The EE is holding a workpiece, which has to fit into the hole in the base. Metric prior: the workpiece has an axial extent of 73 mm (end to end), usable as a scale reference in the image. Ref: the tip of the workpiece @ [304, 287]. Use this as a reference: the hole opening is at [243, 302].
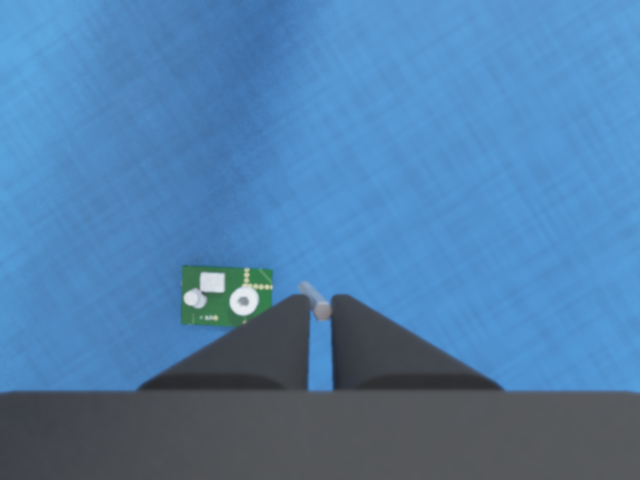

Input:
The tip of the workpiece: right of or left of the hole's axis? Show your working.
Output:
Tip at [304, 287], hole at [243, 302]
Gap along the axis ≈ 31.6 mm
Pushed straight in, it lands at [308, 274]
Its miss has a component of 65.4 px right
Scale that way ≈ 2.52 px/mm
Offset = 65.4 / 2.52 = 26.0 mm
Answer: right

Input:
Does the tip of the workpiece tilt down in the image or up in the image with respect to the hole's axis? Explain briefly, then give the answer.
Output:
Tip at [304, 287]
50 mm back along its center line: [314, 301]
If it were straight, that would be at [293, 318]
The difference has a component of 16.8 px up in the image
At about 3.97 px/mm, that's 16.8 / 3.97 = 4.2 mm
Its rear end leans asin(4.2 / 50) = 5° that way, so its tip points down in the image
Answer: down

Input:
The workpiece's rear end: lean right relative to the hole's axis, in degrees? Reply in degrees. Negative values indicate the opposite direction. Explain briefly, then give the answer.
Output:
Tip at [304, 287]
50 mm back along its center line: [314, 301]
If it were straight, that would be at [293, 318]
The difference has a component of 21.5 px right
At about 4.02 px/mm, that's 21.5 / 4.02 = 5.3 mm
Its rear end leans asin(5.3 / 50) = 6° that way, so its tip points left
Answer: +6

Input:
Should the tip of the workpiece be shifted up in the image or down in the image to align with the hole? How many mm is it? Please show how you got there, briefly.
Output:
Tip at [304, 287], hole at [243, 302]
Gap along the axis ≈ 31.6 mm
Pushed straight in, it lands at [308, 274]
Its miss has a component of 27.9 px up in the image
Scale that way ≈ 2.5 px/mm
Offset = 27.9 / 2.5 = 11.2 mm
Answer: down, 11.2 mm
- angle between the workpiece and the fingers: 20°
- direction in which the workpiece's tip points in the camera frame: [-0.08, 0.01, 1.00]
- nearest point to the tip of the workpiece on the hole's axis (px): [228, 319]
